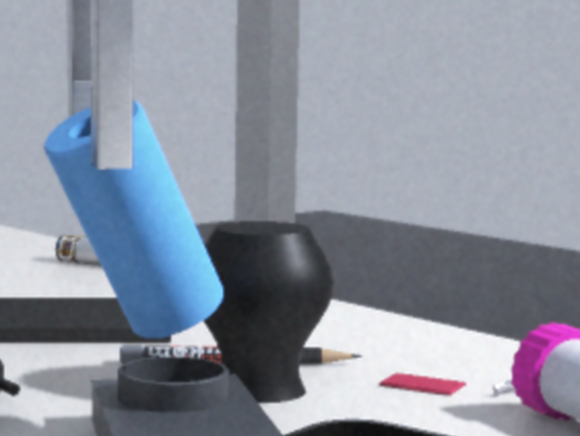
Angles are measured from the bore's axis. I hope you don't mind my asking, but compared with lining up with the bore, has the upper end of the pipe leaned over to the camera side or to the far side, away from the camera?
Camera side
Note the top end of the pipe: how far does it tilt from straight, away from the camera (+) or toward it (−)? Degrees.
-19°
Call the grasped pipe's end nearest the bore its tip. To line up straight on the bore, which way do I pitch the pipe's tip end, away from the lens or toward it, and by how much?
Toward the lens, 19°
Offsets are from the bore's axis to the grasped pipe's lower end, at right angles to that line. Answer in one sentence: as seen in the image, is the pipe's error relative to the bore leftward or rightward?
Its error is rightward.
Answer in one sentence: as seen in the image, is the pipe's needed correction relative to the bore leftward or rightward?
Its needed correction is leftward.
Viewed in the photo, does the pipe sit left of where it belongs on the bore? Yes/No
No
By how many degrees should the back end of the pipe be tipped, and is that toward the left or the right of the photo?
22°, toward the right.
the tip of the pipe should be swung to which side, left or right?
left
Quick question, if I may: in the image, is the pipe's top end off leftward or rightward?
It is off 22° leftward.
